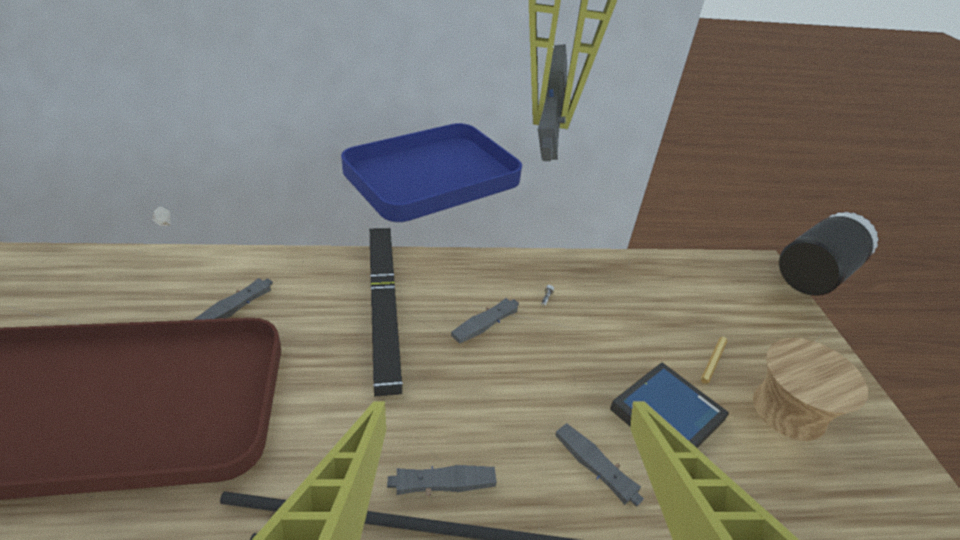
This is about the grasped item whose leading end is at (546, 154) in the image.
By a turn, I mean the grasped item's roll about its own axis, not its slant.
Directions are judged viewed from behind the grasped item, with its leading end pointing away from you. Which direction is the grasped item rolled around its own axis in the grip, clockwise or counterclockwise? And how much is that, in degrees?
clockwise, 13.6°
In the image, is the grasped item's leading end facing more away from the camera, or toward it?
toward
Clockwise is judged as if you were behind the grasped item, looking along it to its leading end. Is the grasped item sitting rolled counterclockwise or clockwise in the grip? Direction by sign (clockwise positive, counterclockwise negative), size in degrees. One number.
13.6
